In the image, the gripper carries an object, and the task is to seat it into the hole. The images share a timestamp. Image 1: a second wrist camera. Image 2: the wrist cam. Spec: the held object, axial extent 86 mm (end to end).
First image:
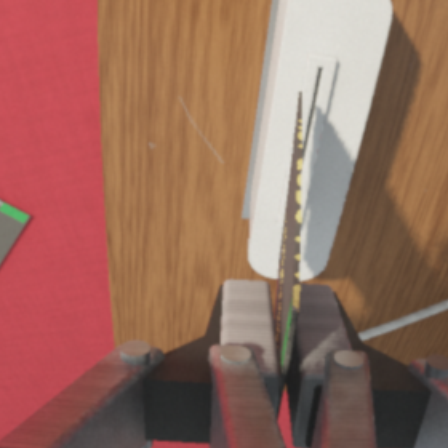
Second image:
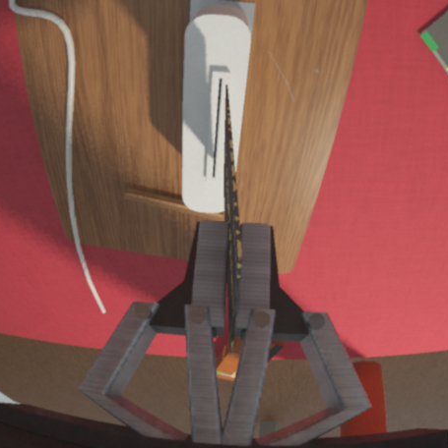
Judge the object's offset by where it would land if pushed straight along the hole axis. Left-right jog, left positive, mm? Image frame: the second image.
4.3 mm
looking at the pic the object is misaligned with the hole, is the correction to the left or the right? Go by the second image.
to the left
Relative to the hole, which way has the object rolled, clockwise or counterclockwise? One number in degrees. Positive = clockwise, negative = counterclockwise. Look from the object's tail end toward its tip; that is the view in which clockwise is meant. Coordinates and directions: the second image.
-3
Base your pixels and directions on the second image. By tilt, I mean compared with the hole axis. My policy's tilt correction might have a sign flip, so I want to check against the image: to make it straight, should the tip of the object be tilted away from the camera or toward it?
The tip should be tilted away from the camera.
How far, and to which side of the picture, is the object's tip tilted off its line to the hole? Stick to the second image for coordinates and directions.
4° to the left
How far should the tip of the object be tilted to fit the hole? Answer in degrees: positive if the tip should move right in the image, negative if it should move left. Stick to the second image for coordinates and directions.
+4°
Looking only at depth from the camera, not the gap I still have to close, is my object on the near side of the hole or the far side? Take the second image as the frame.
It's on the near side.
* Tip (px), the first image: (290, 180)
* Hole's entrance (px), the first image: (304, 151)
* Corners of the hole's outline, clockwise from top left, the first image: (318, 71), (322, 72), (292, 219), (288, 219)
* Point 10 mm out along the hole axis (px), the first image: (306, 168)
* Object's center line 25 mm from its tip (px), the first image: (287, 228)
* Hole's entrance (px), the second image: (216, 131)
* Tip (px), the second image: (225, 139)
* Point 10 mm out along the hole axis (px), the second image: (215, 141)
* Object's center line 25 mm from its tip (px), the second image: (227, 175)
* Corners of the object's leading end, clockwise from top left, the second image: (225, 87), (227, 87), (225, 183), (223, 183)
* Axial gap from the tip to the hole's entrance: 12.8 mm
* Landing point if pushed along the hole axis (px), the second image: (226, 126)
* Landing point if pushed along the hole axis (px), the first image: (288, 157)
